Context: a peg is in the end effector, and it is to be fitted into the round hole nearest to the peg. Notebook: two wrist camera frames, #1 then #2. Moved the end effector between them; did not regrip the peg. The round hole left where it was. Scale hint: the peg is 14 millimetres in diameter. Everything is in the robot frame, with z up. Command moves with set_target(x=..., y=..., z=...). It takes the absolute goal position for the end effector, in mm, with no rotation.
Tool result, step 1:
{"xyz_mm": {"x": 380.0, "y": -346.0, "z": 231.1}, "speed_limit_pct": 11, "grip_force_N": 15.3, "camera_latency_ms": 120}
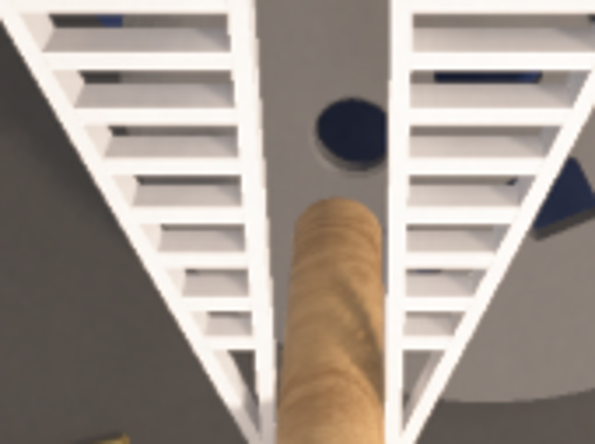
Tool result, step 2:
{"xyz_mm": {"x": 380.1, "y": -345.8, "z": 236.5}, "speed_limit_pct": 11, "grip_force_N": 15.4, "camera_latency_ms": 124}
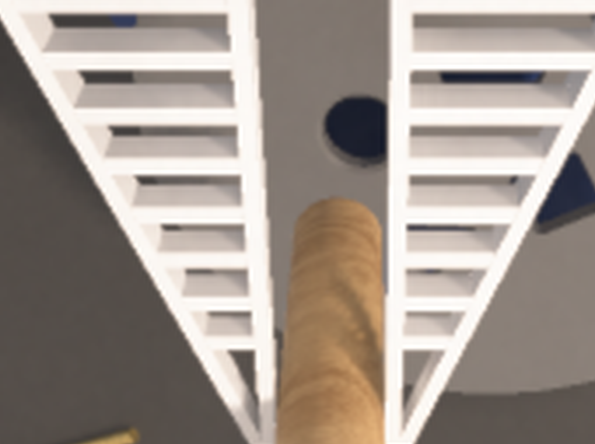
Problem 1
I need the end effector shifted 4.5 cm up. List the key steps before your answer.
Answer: Now at {"x": 380.1, "y": -345.8, "z": 236.5}
Move by {"x": 0.0, "y": 0.0, "z": 45.0}
x: 380.1 + 0.0 = 380.1
y: -345.8 + 0.0 = -345.8
z: 236.5 + 45.0 = 281.5
Answer: set_target(x=380.1, y=-345.8, z=281.5)
